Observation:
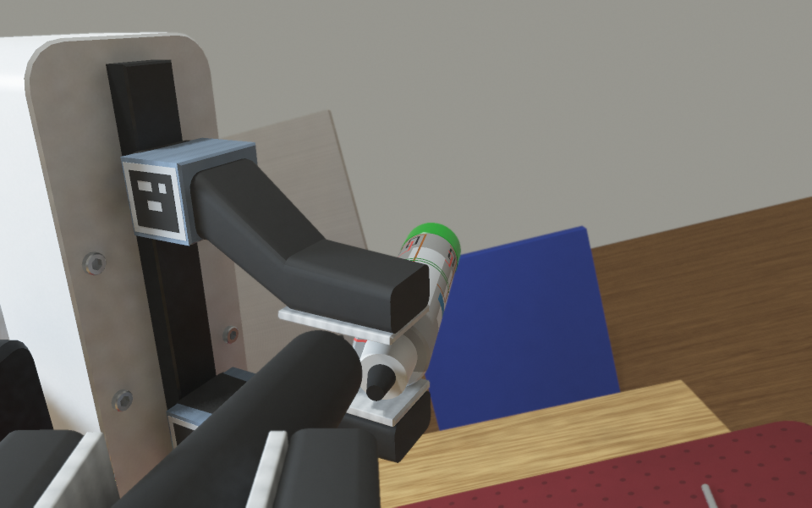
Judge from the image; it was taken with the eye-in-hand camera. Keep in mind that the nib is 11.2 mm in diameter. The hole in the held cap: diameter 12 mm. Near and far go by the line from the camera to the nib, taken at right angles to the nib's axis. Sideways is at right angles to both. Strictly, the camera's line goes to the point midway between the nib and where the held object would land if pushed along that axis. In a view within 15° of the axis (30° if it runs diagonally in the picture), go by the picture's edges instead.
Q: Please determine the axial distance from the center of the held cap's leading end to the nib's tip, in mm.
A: 4.5
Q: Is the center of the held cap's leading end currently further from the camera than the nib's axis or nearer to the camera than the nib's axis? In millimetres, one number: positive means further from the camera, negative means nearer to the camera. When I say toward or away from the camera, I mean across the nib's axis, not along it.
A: -2.5
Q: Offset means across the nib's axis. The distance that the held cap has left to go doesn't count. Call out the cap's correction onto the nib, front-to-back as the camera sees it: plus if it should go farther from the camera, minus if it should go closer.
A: +2.5 mm
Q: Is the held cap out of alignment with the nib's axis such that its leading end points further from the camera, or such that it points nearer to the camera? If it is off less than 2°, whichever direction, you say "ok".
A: Further
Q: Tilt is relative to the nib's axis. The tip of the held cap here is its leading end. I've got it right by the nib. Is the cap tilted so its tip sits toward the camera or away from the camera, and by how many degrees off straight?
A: Tip away from the camera, 11°
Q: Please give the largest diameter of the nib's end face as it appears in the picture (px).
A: 18
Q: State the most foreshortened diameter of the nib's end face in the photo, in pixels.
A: 15
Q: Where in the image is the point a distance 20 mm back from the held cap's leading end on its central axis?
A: (284, 416)
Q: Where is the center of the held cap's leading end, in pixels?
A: (321, 370)
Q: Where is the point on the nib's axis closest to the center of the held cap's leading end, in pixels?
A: (369, 407)
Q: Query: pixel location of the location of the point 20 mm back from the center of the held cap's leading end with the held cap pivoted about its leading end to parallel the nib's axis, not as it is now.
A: (281, 440)
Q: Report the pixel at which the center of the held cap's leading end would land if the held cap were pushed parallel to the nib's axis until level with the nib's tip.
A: (328, 357)
